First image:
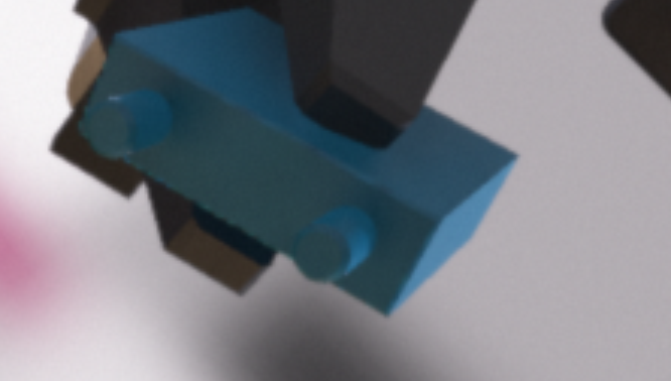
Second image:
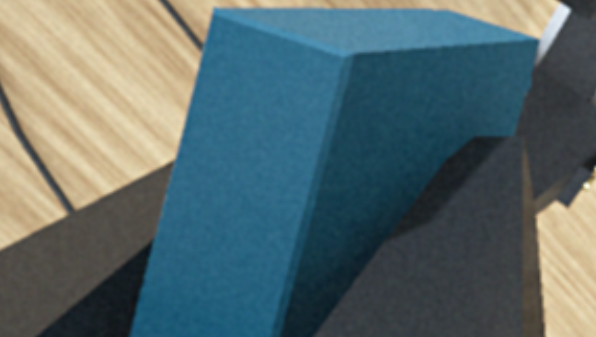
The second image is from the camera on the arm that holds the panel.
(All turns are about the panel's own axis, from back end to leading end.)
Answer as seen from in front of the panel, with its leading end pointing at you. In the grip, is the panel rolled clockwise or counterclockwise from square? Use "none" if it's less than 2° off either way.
counterclockwise

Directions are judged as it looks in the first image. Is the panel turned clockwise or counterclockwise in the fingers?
counterclockwise

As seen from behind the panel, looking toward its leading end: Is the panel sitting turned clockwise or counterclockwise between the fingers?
clockwise

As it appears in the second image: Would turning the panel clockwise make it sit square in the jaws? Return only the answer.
no
